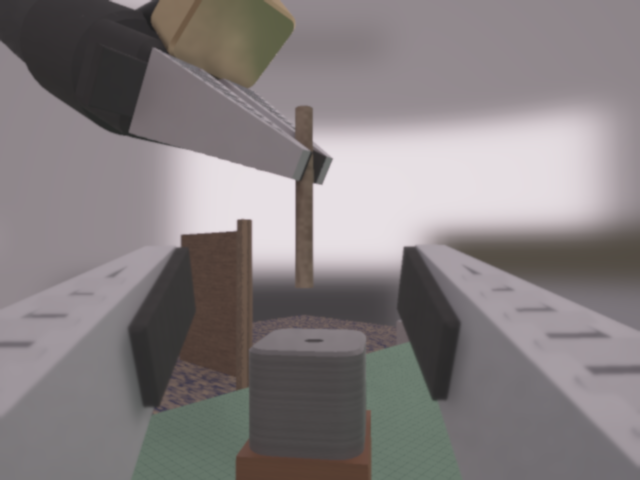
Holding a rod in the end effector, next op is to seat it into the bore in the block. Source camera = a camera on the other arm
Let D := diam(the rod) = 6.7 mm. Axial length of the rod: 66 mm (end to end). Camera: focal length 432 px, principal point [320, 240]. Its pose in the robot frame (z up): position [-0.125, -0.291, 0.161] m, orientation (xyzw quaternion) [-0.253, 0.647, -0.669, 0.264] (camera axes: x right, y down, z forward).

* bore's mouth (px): [314, 340]
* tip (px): [304, 287]
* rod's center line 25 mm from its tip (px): [304, 219]
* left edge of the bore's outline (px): [304, 340]
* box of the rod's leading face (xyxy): [295, 287, 313, 288]
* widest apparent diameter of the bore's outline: 19 px
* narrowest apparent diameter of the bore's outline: 4 px
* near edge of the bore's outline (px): [314, 342]
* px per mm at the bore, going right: 2.8
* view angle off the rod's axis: 87.6°

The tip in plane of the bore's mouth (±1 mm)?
no
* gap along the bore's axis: 0.0189 m
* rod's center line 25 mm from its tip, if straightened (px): [304, 218]
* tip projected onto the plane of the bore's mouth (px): [304, 339]

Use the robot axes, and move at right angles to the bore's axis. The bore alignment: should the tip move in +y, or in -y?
-y

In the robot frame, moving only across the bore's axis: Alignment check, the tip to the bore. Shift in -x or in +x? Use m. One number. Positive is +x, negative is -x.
-0.0035

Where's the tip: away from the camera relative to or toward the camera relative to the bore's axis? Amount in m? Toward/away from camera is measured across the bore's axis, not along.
0.0014 m away

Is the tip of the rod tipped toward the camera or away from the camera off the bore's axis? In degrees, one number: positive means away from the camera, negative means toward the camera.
-1.8

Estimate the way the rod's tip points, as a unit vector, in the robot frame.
[-0.02, 0.02, -1.00]

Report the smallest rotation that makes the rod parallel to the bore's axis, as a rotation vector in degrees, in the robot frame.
[-1, -1, 0]

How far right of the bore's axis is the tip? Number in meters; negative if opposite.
-0.0034

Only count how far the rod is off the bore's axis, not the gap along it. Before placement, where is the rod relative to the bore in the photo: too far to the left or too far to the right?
It's too far to the left.

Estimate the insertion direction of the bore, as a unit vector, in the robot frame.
[0.00, 0.00, -1.00]
